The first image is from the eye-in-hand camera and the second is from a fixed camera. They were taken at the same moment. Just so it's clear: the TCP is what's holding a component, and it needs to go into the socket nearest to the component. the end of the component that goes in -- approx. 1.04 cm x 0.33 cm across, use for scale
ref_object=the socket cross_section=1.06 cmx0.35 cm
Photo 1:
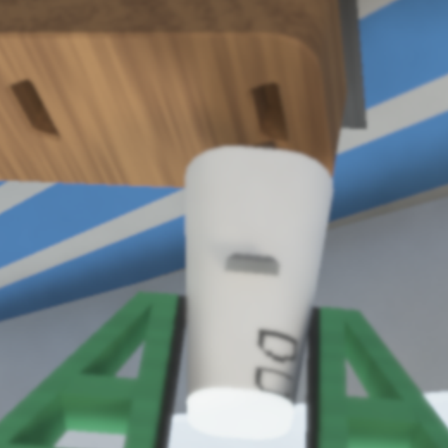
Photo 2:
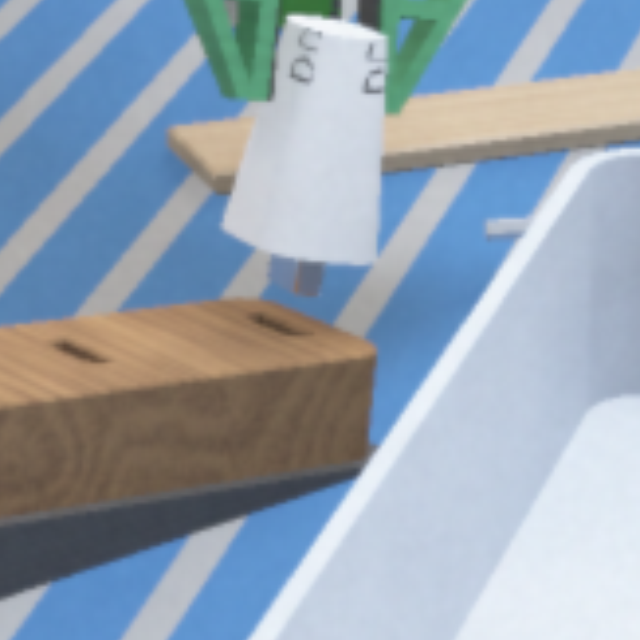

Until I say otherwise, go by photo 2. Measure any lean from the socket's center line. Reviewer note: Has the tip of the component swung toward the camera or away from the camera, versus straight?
The tip has swung 4° toward the camera.
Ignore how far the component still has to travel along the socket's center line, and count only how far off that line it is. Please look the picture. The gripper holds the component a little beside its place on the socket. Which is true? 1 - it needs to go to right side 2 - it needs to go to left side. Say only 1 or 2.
2
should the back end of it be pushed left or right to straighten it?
left
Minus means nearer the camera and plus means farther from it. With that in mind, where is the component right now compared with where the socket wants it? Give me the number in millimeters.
-2 mm
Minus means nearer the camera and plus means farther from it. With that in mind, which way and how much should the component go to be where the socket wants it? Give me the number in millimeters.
+2 mm
